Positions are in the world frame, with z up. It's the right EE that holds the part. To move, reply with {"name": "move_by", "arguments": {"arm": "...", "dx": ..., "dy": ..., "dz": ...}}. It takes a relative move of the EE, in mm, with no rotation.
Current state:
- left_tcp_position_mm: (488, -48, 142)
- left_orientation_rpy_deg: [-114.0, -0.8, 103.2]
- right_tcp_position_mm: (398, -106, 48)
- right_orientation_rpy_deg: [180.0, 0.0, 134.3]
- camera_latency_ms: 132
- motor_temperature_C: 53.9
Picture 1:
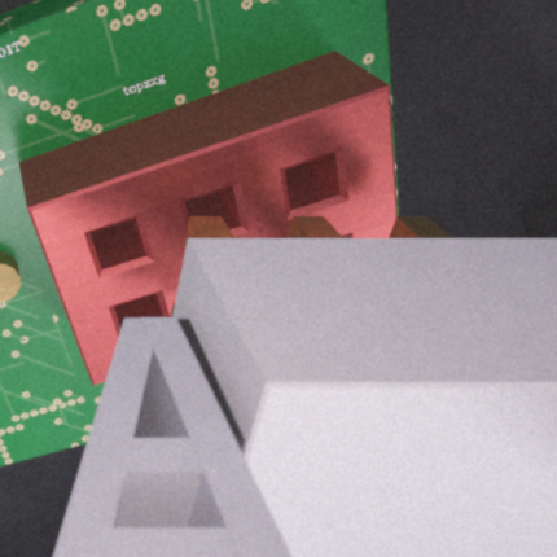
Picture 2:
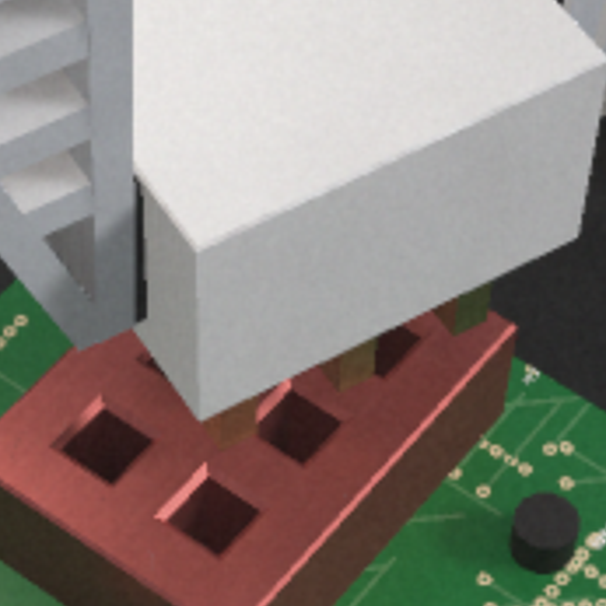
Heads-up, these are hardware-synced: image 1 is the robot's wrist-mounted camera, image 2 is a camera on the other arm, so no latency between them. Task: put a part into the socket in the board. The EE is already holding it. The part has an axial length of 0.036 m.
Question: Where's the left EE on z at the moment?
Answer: 142
